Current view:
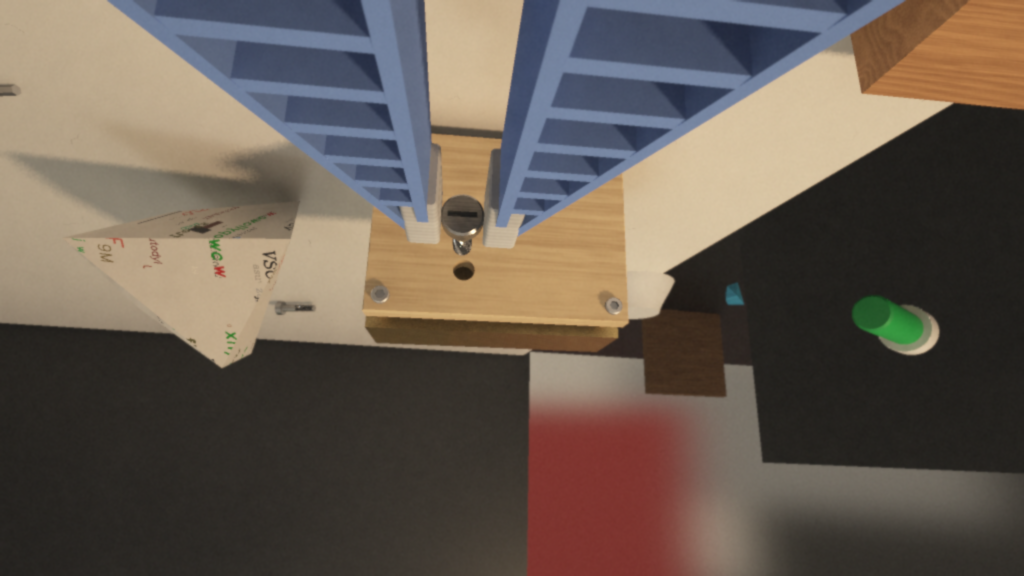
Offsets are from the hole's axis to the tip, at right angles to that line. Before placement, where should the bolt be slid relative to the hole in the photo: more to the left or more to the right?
It should be slid more to the right.
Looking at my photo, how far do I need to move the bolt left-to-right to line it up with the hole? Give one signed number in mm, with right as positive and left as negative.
+1.0 mm
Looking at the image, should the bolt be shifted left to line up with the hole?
No
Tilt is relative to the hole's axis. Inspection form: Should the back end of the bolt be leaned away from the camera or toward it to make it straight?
The back end should be leaned 5° away from the camera.
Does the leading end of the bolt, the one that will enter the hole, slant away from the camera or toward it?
away
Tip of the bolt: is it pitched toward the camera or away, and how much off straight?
Away, 5°
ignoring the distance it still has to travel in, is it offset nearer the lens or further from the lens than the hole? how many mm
further from the lens, 2.4 mm
